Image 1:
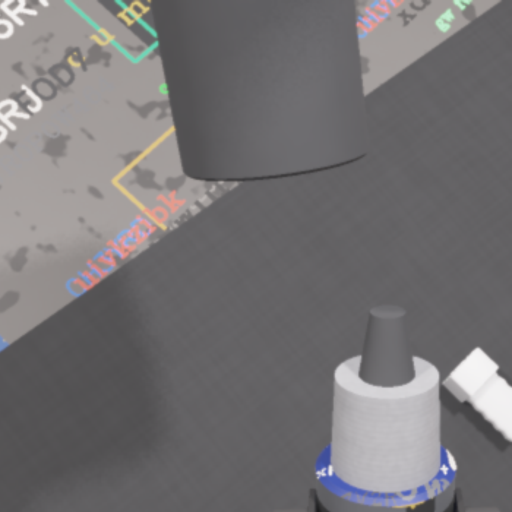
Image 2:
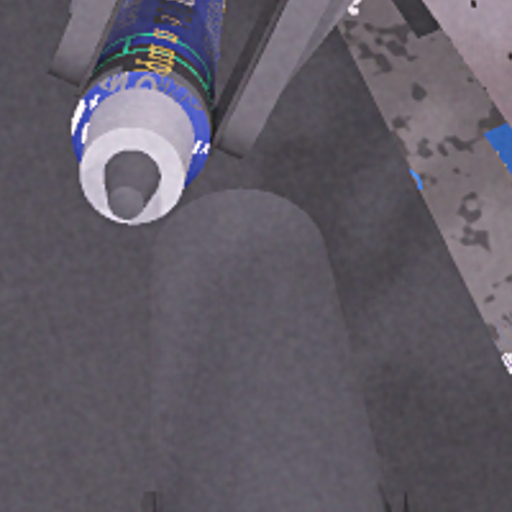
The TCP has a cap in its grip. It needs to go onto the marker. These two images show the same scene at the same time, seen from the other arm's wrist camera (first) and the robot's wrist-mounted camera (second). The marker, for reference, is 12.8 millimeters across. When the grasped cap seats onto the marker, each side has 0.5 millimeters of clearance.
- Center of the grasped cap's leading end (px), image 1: x=277, y=161
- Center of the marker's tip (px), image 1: x=387, y=311
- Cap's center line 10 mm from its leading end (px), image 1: x=260, y=44
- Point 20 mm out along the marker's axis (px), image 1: x=390, y=118
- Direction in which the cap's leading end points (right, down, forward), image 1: [0.10, 0.91, 0.39]
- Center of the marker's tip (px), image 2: x=125, y=203
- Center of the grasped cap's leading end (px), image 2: x=238, y=267
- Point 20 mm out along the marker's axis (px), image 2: x=106, y=290
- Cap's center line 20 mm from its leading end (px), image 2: x=254, y=391
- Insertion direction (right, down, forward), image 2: [0.02, -0.44, 0.90]
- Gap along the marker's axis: 17 mm
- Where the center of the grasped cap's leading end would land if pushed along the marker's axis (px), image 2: x=241, y=195
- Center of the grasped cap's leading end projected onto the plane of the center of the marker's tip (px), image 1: x=284, y=334

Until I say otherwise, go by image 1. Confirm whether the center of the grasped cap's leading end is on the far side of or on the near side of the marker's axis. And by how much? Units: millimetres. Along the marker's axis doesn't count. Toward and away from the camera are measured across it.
6 mm to the near side

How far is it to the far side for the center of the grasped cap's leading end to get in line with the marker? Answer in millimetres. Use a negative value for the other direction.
+6

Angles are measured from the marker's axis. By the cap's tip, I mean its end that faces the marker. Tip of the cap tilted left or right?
Right

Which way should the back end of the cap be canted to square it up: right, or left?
It should be canted right.

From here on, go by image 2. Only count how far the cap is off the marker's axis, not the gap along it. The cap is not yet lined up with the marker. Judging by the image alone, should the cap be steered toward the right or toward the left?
Toward the left

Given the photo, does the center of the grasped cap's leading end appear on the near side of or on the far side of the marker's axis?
Near side

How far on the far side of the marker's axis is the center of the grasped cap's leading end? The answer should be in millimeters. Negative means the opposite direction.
-3
